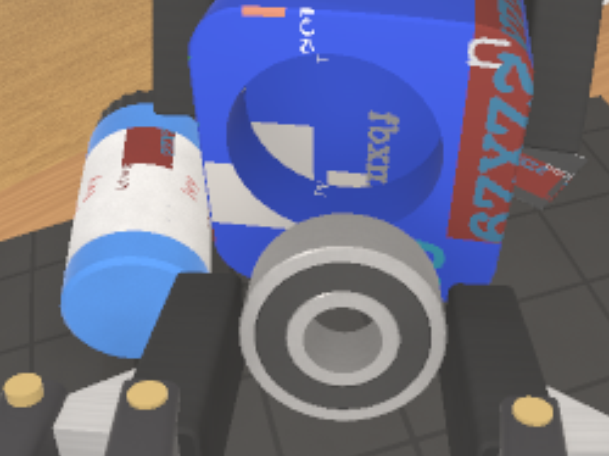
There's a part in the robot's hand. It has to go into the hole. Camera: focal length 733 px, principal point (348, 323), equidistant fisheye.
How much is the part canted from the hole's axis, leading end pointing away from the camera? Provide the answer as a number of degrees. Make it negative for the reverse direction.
18
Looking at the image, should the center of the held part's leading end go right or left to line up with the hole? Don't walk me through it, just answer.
left
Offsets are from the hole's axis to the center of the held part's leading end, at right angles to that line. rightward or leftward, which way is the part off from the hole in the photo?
rightward
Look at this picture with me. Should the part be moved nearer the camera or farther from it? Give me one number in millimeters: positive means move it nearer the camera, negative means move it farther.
+24 mm
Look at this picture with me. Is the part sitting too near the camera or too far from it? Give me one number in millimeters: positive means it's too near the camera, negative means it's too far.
-24 mm
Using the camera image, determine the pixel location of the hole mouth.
(332, 150)
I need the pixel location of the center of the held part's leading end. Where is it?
(344, 301)
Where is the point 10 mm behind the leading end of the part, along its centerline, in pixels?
(342, 337)
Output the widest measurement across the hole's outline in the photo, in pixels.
219 px
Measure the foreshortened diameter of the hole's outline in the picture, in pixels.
175 px
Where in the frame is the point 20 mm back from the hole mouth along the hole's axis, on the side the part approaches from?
(307, 249)
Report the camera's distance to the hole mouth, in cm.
10.1 cm
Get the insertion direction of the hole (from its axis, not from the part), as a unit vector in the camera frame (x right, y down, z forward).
[0.14, -0.75, 0.65]
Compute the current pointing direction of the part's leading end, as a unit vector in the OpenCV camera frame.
[0.02, -0.54, 0.84]
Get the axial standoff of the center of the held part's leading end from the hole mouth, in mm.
5 mm
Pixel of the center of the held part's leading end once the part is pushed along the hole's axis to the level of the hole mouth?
(348, 279)
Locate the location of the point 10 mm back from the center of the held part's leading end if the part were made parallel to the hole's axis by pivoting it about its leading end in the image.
(334, 351)
